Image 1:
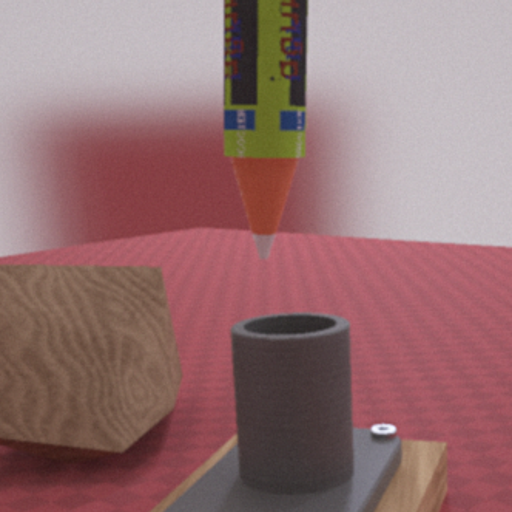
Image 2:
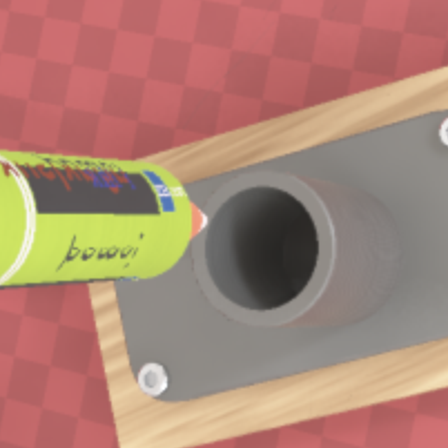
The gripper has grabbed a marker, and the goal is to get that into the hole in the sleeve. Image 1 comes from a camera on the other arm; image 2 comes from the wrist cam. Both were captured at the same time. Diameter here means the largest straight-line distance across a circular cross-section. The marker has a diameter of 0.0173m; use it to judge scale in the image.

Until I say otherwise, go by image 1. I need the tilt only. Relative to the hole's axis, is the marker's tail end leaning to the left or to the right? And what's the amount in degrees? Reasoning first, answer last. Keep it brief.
Leading end at (263, 258)
30 mm back along its center line: (265, 116)
If it were straight, that would be at (256, 116)
The difference has a component of 8.7 px to the right
At about 4.74 px/mm, that's 8.7 / 4.74 = 1.8 mm
Its tail end leans asin(1.8 / 30) = 3° that way, so its leading end points to the left
So: 3° right
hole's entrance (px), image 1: (290, 324)
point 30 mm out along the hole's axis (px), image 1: (283, 188)
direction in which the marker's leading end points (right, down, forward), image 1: [-0.02, 0.96, 0.27]
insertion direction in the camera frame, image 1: [0.05, 0.96, 0.26]
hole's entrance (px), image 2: (260, 248)
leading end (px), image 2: (202, 220)
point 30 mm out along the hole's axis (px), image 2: (178, 240)
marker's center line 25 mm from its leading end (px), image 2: (129, 220)
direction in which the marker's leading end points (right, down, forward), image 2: [0.30, 0.00, 0.95]
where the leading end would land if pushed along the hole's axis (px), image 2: (242, 225)
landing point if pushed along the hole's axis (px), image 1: (267, 326)
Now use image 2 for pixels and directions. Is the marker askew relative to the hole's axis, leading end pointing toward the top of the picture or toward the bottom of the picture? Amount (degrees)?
3° up
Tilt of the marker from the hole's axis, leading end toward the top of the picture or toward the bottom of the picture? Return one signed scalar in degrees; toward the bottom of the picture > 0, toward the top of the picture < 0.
-3
